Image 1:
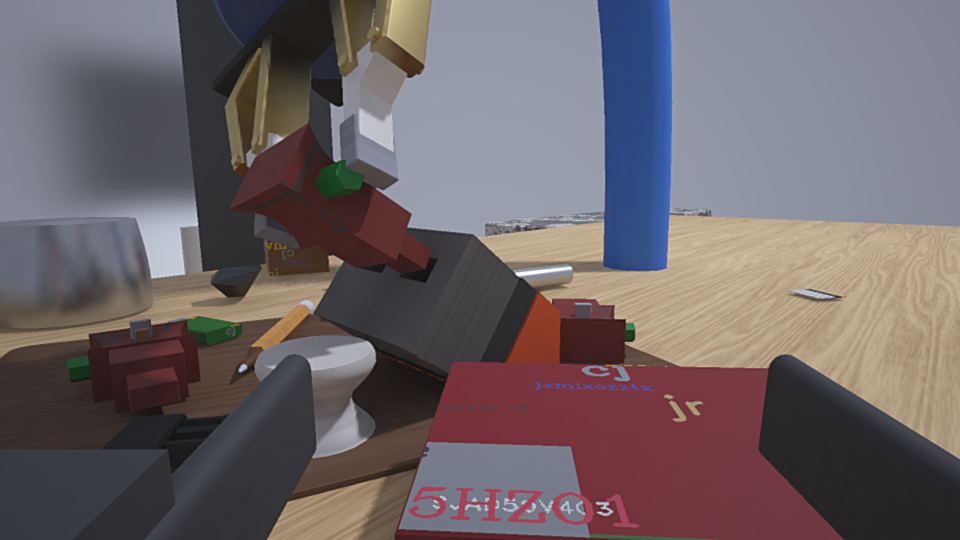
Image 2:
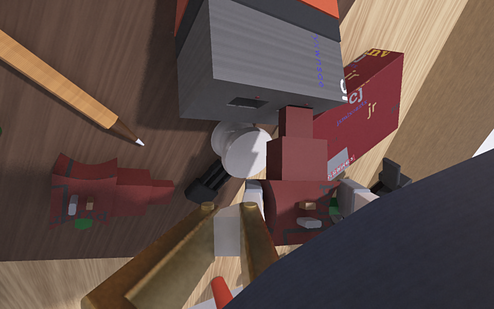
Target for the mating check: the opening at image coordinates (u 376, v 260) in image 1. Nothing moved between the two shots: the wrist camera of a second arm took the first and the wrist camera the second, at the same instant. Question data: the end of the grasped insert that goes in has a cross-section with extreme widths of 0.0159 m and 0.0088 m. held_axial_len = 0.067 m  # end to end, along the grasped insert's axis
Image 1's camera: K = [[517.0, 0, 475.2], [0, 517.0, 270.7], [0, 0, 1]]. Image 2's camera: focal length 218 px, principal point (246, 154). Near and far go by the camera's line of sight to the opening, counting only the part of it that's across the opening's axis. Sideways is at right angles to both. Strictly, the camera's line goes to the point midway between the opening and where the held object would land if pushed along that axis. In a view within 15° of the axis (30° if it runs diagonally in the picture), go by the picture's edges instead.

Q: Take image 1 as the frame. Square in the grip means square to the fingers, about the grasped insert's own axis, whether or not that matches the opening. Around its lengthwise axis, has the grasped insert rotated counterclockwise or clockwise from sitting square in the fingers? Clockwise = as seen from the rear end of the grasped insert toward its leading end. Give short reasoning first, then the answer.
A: Across its leading end, its midline runs from (413, 271) to (419, 253)
Square in the fingers, that would run from (415, 270) to (417, 253)
So it's rolled about 17° clockwise
=> clockwise

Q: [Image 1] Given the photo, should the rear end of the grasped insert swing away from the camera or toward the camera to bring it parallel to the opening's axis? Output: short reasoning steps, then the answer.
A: Leading end at (416, 262)
50 mm back along its center line: (310, 196)
If it were straight, that would be at (320, 187)
The difference has a component of 3.0 px away from the camera
At about 1.13 px/mm, that's 3.0 / 1.13 = 2.7 mm
Its rear end leans asin(2.7 / 50) = 3° that way, so its leading end points toward the camera
=> toward

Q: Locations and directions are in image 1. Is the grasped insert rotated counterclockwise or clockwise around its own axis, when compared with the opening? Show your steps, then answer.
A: Across its leading end, its midline runs from (413, 271) to (419, 253)
Matched to the opening, that would run from (411, 271) to (420, 252)
So it's rolled about 13° counterclockwise
=> counterclockwise

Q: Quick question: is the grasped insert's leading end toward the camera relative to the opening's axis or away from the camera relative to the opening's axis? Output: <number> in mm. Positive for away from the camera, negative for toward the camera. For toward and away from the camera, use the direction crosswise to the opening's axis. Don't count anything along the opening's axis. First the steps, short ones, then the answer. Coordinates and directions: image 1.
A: Image 1: leading end at (416, 262), opening at (376, 260)
Image 2: leading end at (295, 109), opening at (247, 103)
Let g be the gap along the axis, d the offset away from image 1's camera, and s the offset downward in image 1
s ≈ -9.4 mm
In image 1 it looks -13.2 mm out along the axis: 0.86 g + 0.51 d + 0.01 s = -13.2
In image 2 it looks 5.5 mm out along the axis: 0.94 g - 0.25 d + 0.23 s = 5.5
Solving: g = 0.9 mm, d = -27.2 mm
=> -27.2

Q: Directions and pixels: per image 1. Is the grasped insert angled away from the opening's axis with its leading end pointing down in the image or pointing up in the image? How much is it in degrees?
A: up, 5°

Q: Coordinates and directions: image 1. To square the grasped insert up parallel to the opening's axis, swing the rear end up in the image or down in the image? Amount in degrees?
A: up, 5°

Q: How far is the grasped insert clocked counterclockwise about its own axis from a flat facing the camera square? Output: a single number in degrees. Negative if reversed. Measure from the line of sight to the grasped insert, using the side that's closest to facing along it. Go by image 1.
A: 26
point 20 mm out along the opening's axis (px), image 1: (342, 235)
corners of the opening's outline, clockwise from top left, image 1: (371, 247), (393, 251), (381, 273), (359, 268)
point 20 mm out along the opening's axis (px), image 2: (251, 144)
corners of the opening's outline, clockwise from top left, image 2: (226, 105), (236, 96), (269, 101), (257, 108)
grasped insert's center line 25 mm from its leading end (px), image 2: (295, 155)
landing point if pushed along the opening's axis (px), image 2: (295, 108)
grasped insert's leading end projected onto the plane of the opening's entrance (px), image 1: (417, 263)

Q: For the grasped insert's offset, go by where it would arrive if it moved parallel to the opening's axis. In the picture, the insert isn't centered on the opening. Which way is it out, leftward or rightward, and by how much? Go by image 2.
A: Rightward, 23.7 mm
